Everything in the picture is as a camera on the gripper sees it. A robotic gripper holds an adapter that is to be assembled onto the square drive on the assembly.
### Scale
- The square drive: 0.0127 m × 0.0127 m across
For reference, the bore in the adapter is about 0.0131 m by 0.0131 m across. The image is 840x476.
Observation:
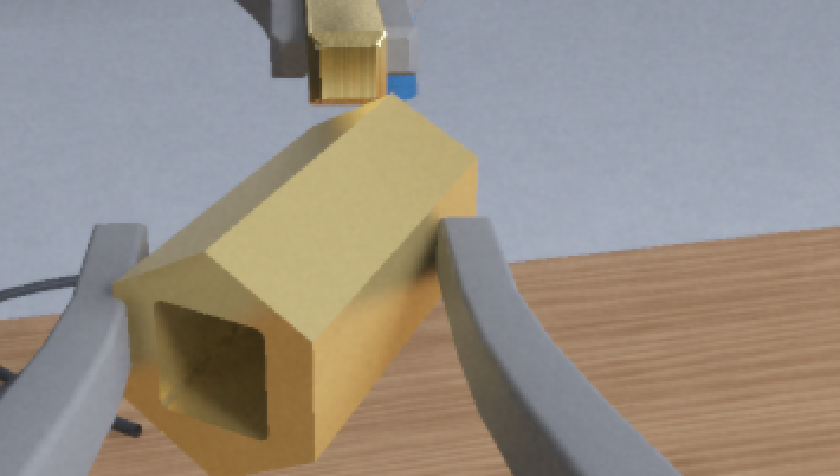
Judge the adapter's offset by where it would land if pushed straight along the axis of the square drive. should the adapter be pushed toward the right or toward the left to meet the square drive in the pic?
toward the left
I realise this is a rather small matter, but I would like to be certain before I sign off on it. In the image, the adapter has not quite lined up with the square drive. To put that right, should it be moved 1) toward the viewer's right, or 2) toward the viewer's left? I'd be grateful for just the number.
2
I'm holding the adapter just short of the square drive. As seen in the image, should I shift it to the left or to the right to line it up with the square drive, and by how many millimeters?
To the left, 3.2 mm
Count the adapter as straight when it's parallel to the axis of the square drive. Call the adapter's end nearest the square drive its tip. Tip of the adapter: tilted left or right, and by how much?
Right by 28°
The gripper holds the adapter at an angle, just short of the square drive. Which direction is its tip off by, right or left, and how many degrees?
Right, 28 degrees
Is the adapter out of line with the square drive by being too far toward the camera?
No
